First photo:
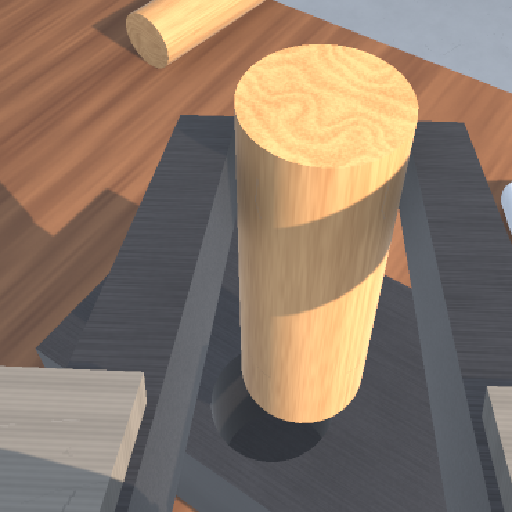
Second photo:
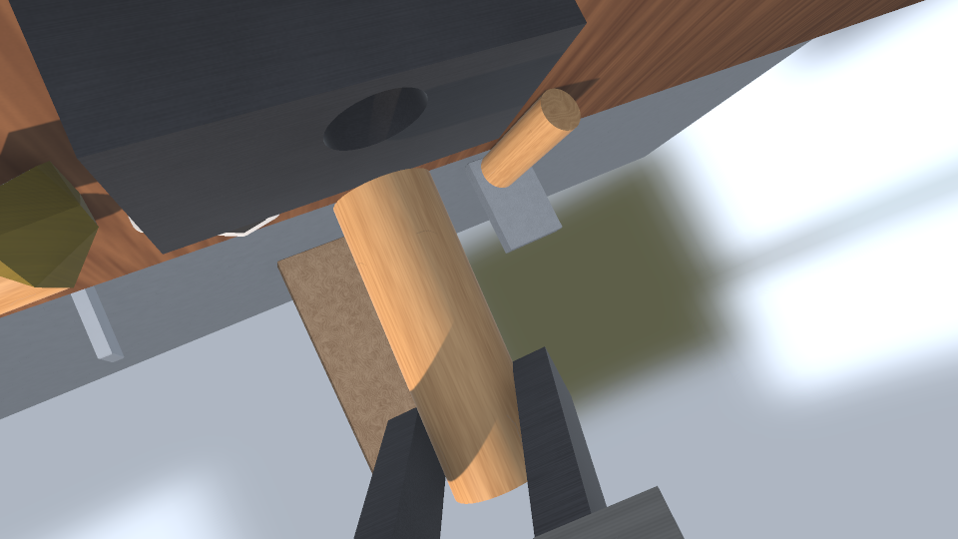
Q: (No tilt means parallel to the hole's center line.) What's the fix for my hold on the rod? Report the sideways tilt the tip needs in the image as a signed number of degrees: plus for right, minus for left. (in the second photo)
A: -2°
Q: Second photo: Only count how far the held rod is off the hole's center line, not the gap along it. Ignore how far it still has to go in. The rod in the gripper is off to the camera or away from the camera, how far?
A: Away from the camera, 1.7 mm.
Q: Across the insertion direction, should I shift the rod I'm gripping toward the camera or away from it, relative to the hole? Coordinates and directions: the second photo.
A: I should shift it toward the camera.
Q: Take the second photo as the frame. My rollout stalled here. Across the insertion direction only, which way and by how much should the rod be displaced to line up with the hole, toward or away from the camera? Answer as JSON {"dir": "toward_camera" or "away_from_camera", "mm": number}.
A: {"dir": "toward_camera", "mm": 1.7}
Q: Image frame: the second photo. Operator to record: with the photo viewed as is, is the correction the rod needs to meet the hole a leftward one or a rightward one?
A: Rightward
